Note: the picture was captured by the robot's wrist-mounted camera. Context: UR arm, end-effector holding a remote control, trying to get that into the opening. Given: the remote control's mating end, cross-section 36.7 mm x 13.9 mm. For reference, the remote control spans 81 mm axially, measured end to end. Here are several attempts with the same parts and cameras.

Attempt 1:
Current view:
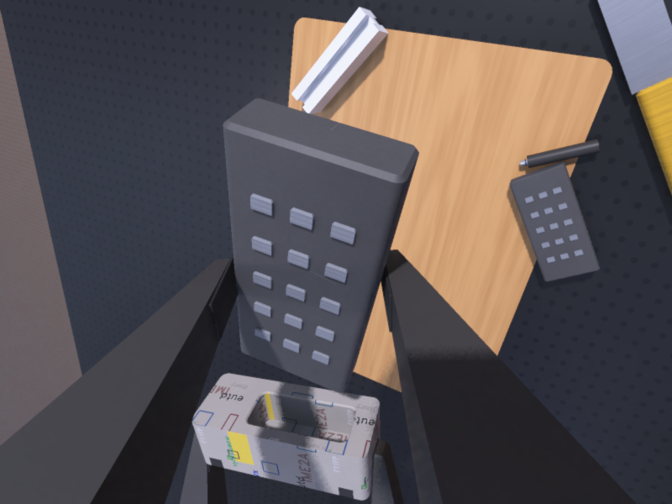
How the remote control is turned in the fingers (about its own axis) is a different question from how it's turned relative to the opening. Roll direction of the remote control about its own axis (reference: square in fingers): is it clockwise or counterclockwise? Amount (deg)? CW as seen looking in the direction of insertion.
22 degrees clockwise
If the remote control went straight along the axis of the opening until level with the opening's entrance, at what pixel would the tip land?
(306, 412)

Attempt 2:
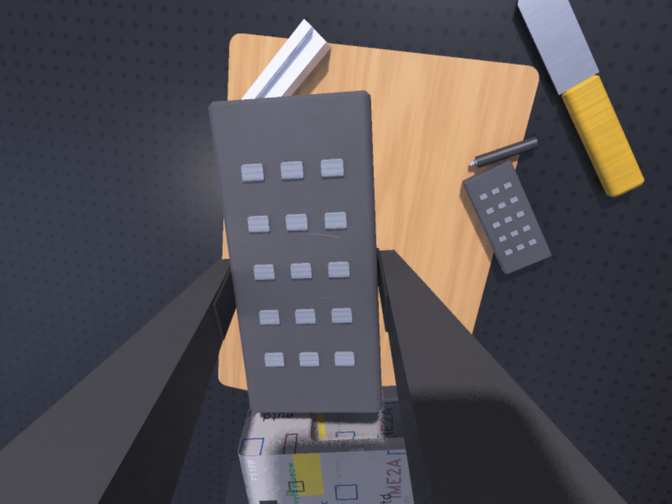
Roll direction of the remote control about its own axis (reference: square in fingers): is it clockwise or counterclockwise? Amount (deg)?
4 degrees clockwise
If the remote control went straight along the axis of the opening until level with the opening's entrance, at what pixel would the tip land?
(320, 423)

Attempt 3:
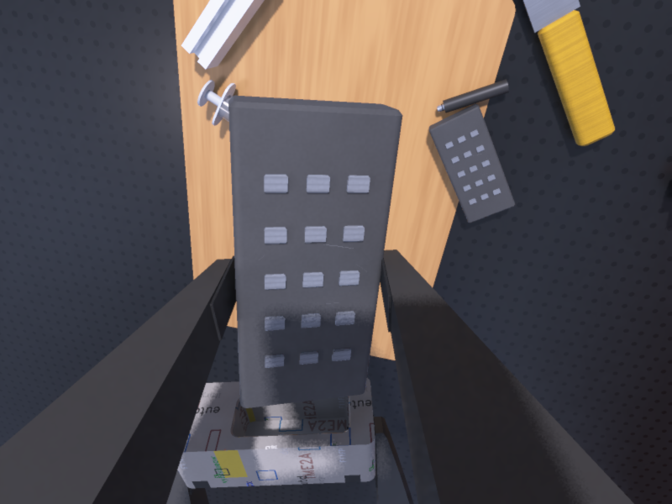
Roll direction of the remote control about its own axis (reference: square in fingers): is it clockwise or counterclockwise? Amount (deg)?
13 degrees counterclockwise
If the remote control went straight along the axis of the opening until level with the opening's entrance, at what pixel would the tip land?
(307, 416)

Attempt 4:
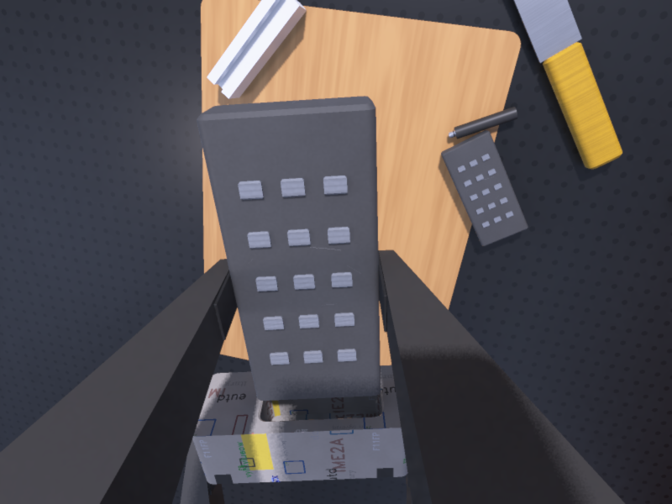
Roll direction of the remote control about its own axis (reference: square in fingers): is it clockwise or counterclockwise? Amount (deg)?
0 degrees
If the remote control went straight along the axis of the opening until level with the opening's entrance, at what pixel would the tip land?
(321, 398)

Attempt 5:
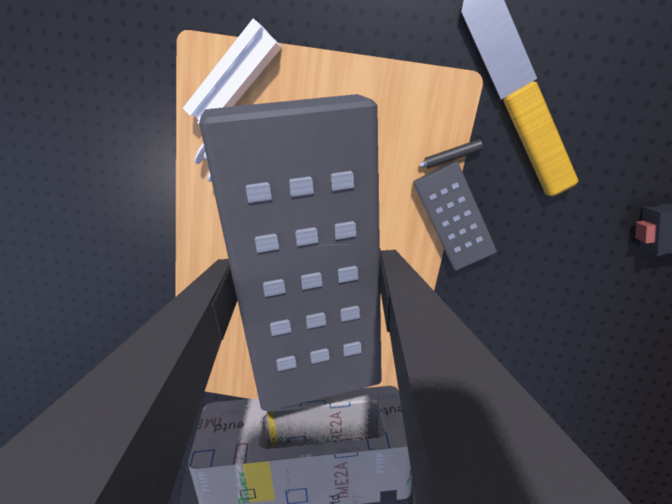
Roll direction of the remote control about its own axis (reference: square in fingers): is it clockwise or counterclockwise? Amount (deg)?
14 degrees counterclockwise
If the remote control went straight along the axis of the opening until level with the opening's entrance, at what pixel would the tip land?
(321, 413)

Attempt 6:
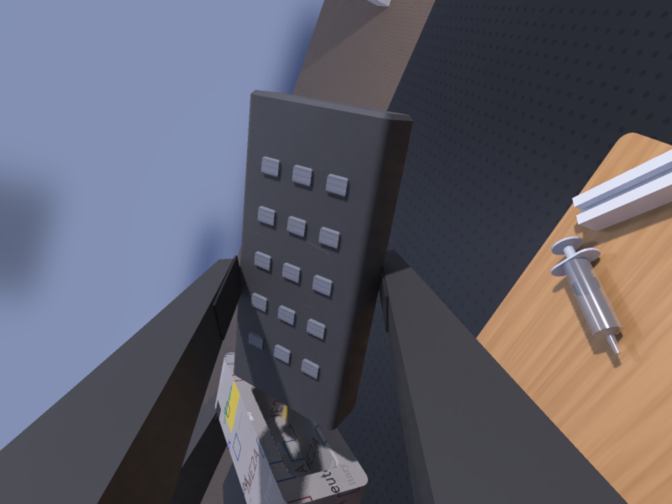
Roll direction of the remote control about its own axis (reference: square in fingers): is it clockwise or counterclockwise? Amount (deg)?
31 degrees clockwise
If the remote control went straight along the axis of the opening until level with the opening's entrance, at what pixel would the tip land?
(283, 424)

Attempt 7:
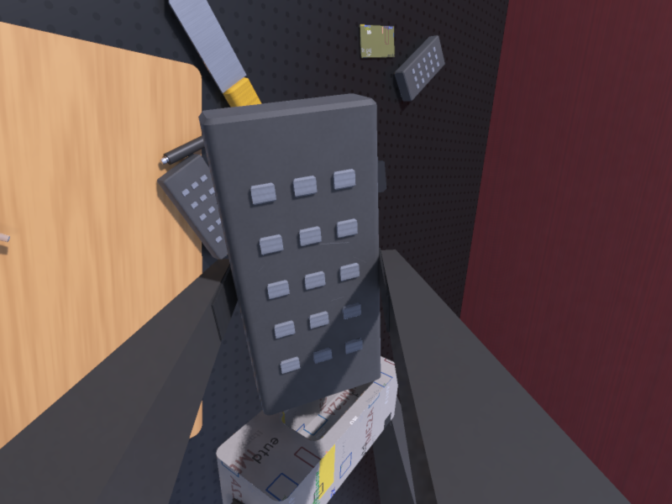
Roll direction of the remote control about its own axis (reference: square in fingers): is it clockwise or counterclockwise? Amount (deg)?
21 degrees counterclockwise
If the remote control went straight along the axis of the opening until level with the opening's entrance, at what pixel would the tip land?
(319, 407)

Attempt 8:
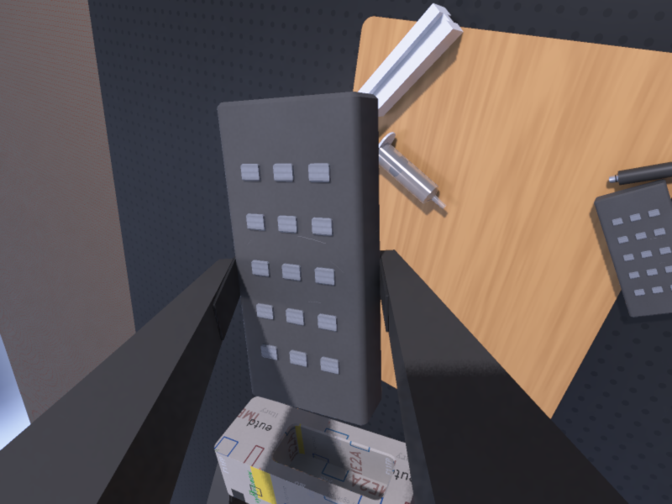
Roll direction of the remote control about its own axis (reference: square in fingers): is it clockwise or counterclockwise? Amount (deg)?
25 degrees clockwise
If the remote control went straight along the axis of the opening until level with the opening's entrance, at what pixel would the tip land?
(323, 455)
